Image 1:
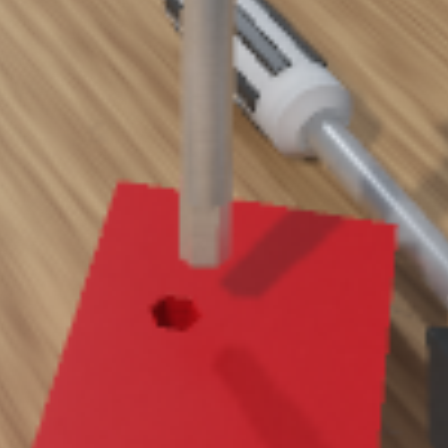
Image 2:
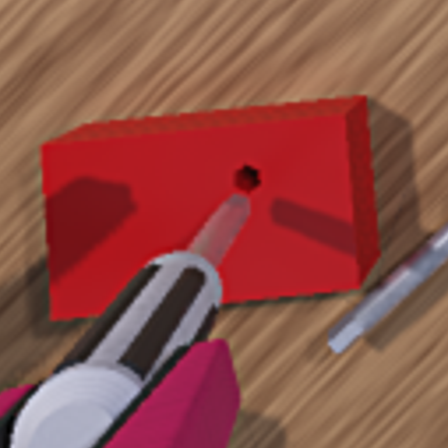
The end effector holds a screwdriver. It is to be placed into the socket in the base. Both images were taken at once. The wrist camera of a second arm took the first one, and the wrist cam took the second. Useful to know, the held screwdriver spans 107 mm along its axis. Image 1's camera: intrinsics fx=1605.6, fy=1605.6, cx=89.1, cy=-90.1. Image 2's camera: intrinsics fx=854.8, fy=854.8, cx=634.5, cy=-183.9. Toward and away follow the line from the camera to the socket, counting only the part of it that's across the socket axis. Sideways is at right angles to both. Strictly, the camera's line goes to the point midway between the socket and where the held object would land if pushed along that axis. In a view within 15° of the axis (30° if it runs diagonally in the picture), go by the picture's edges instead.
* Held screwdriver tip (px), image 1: x=204, y=259
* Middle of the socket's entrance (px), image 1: x=175, y=311
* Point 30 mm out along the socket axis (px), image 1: x=184, y=153
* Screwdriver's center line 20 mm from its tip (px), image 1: x=207, y=131
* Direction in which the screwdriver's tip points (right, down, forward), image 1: [0.00, 0.96, 0.26]
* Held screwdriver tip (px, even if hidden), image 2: x=236, y=208
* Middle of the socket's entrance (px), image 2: x=246, y=179
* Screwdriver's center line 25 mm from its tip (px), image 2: x=214, y=240
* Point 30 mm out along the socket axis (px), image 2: x=187, y=229
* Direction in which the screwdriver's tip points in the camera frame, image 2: [-0.24, 0.15, 0.96]
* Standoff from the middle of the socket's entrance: 9.8 mm
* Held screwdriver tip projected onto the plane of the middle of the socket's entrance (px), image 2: x=253, y=192
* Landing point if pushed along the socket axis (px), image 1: x=201, y=308
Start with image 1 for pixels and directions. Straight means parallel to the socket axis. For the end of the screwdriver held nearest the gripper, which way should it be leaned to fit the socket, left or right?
right
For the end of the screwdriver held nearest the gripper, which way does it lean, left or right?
left
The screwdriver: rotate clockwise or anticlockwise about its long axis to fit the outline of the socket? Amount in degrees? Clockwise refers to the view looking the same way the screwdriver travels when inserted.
Can't tell exactly from this view: somewhere between 18 degrees clockwise and 11 degrees anticlockwise. I'd look again from closer, or from another side.
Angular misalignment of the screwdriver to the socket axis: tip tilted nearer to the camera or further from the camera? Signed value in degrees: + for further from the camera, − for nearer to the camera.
-15
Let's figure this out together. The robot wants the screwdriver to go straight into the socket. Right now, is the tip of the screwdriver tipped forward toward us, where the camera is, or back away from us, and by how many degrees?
Forward toward us, 15 degrees.
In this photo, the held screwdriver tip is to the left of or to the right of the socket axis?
Right
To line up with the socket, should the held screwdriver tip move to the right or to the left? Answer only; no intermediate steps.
Left
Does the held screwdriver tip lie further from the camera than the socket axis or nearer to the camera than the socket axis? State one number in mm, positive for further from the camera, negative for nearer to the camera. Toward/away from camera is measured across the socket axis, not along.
1.1
